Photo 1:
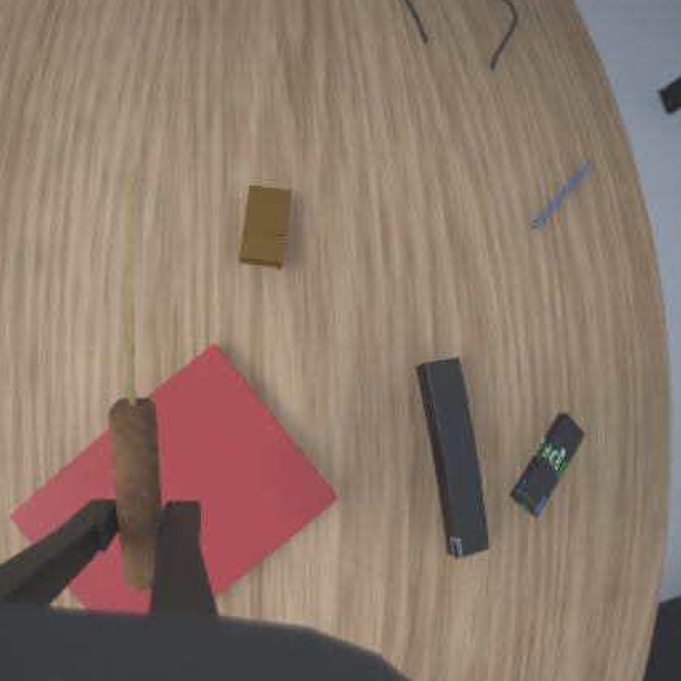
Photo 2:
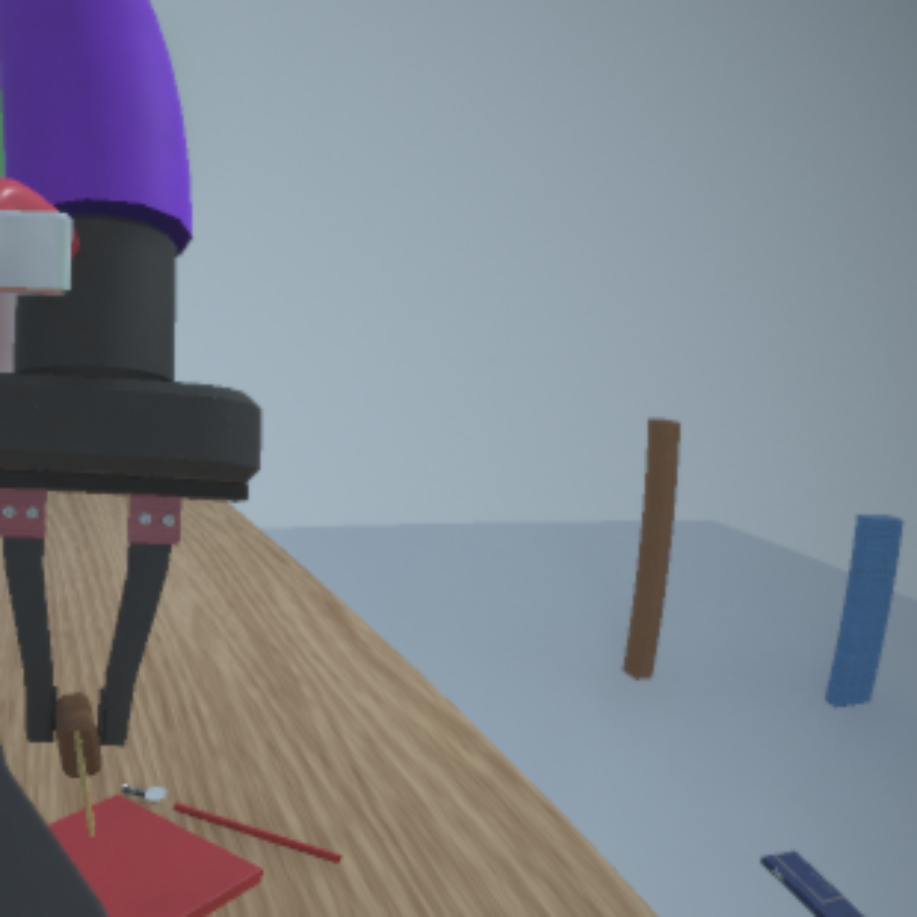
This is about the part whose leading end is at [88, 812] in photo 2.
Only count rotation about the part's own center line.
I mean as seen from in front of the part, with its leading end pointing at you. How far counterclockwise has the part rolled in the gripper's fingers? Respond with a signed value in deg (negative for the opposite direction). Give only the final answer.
13
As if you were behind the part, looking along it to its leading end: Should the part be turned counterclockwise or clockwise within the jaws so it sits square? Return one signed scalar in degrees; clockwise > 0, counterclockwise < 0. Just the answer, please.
-13
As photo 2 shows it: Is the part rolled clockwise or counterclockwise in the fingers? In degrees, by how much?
Counterclockwise, 13°
